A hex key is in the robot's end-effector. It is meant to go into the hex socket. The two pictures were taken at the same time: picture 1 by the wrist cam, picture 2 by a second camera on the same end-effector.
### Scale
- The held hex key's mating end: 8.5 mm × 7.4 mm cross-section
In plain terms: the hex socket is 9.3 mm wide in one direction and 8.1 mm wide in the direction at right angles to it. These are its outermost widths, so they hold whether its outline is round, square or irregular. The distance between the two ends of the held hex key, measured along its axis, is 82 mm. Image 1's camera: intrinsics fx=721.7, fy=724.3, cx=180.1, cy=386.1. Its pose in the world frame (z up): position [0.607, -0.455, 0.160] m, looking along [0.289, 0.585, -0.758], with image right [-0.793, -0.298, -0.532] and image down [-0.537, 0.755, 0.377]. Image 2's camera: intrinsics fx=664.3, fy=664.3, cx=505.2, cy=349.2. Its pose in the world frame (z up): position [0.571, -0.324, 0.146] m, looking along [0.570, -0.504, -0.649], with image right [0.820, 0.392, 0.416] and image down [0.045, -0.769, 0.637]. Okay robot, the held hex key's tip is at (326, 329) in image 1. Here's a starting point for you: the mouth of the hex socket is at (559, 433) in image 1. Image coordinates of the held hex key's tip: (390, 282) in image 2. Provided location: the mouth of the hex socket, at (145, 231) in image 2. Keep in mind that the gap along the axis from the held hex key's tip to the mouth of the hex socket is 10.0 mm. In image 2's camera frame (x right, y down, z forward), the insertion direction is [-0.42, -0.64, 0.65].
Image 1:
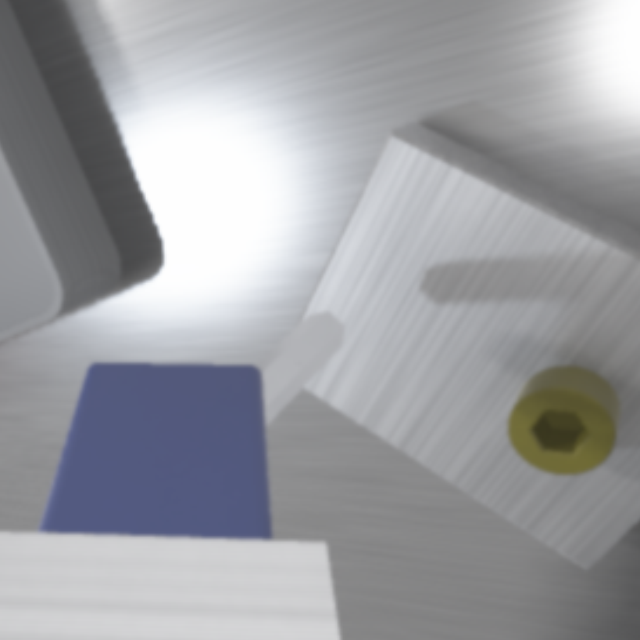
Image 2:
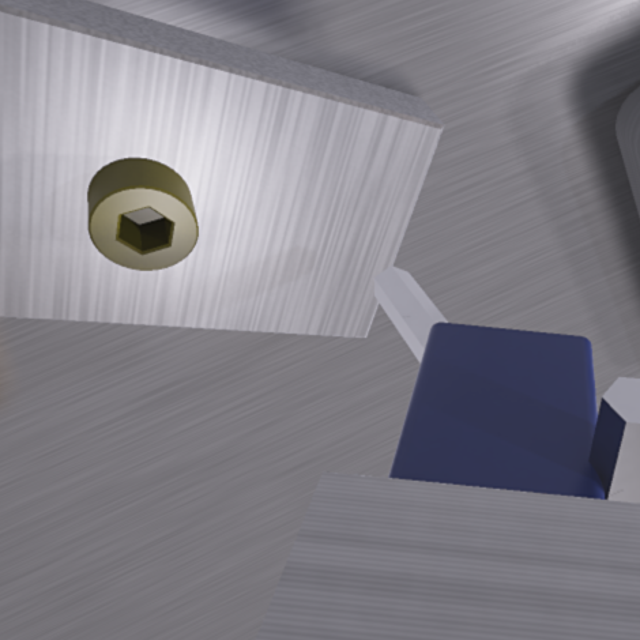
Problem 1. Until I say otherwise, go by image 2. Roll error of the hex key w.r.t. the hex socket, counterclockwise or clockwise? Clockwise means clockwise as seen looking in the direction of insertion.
Counterclockwise

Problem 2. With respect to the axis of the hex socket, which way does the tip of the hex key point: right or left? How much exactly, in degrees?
3° left

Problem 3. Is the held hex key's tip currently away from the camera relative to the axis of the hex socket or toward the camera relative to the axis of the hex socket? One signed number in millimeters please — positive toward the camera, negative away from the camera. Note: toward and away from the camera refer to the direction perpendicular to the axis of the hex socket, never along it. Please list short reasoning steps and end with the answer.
Image 2: tip at (390, 282), hex socket at (145, 231)
Image 1: tip at (326, 329), hex socket at (559, 433)
Let g be the gap along the axis, d the offset away from image 2's camera, and s the offset to the right in image 2
s ≈ 39.8 mm
In image 2 it looks 11.7 mm out along the axis: 0.51 g + 0.82 d - 0.24 s = 11.7
In image 1 it looks -7.3 mm out along the axis: 0.45 g - 0.88 d + 0.14 s = -7.3
Solving: g = 10.0 mm, d = 19.7 mm
So: -19.7

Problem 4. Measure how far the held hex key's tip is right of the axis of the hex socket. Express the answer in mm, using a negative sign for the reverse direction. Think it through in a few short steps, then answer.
Tip at (390, 282), hex socket at (145, 231)
Gap along the axis ≈ 10.0 mm
Pushed straight in, it lands at (376, 256)
Its miss has a component of 208.3 px right
Scale that way ≈ 5.23 px/mm
Offset = 208.3 / 5.23 = 39.8 mm
So: 39.8

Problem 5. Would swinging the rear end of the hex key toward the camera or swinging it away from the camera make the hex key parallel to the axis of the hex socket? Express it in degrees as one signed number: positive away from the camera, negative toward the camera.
7
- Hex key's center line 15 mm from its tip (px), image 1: (290, 365)
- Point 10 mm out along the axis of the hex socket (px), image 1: (551, 458)
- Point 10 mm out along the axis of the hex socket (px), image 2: (149, 261)
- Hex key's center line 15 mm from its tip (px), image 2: (417, 319)
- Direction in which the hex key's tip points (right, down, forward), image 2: [-0.46, -0.53, 0.71]
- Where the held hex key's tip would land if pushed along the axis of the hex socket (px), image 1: (345, 313)

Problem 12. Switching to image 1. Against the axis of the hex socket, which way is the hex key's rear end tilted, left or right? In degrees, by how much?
3° left

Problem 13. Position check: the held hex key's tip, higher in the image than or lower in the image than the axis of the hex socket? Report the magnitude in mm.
14.5 mm higher

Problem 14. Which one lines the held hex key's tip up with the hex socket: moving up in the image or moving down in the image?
Down
